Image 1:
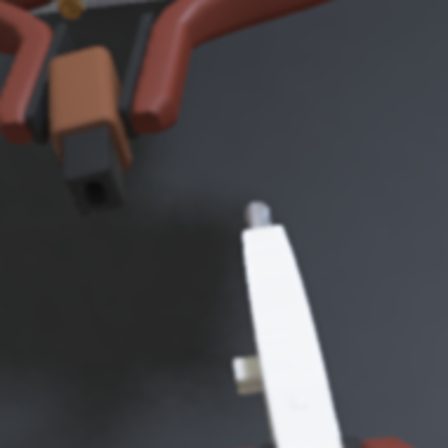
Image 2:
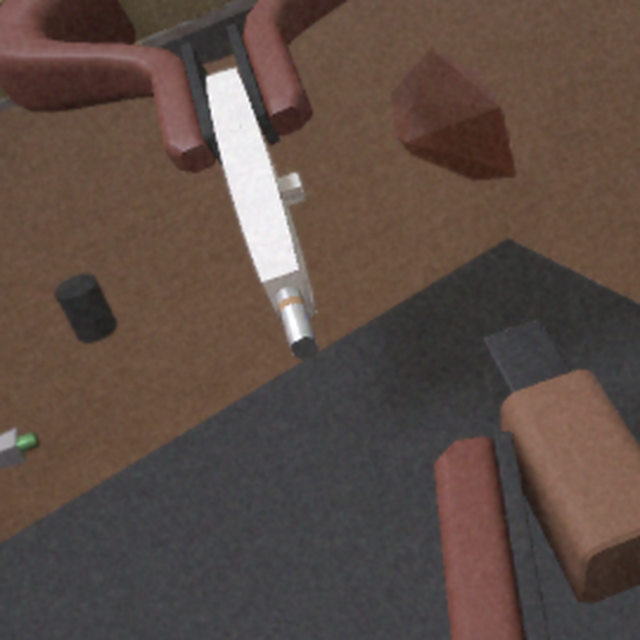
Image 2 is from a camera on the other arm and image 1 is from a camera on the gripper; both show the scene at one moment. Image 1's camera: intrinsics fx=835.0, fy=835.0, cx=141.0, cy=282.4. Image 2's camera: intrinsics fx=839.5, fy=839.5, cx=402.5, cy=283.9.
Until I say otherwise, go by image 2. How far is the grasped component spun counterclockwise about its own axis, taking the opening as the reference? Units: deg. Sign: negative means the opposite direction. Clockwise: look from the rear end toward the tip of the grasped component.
-4

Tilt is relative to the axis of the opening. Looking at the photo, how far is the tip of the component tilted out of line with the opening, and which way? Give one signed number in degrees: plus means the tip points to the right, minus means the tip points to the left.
-2°

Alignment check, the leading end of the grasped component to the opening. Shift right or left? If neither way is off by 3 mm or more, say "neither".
right

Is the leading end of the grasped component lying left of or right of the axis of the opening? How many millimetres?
19 mm left

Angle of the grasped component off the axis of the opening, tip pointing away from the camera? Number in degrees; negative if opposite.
5

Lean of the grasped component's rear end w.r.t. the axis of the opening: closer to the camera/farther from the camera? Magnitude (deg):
5 deg closer

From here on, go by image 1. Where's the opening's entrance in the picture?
(95, 193)

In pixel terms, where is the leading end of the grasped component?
(256, 215)

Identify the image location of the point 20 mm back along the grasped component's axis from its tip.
(283, 343)

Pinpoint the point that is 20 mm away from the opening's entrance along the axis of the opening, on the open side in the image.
(104, 316)

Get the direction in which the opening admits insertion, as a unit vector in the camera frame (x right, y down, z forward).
[-0.09, -0.76, 0.64]

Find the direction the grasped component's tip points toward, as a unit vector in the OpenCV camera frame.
[-0.04, -0.71, 0.70]

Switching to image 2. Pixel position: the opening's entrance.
(510, 350)

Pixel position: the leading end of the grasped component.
(304, 348)

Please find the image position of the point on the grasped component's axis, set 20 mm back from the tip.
(266, 218)

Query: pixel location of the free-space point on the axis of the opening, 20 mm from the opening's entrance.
(440, 226)

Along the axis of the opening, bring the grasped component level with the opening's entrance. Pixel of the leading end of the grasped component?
(328, 418)

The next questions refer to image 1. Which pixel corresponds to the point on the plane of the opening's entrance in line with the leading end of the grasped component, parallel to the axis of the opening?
(243, 162)

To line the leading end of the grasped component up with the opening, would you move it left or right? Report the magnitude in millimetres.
19 mm left

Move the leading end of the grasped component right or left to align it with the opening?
left
